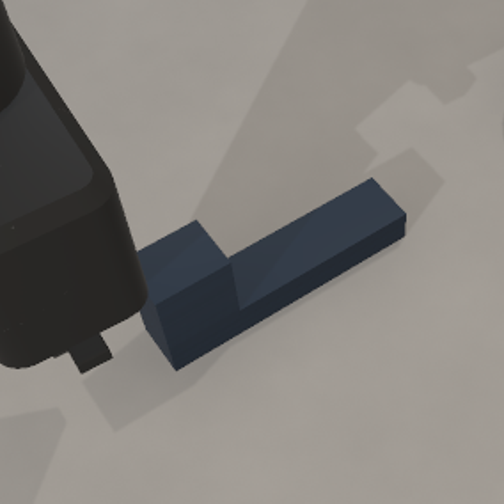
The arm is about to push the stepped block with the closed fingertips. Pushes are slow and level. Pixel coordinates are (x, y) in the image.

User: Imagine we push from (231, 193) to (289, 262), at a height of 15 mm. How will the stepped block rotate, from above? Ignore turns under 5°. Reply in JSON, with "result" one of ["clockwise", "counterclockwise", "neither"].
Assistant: {"result": "clockwise"}
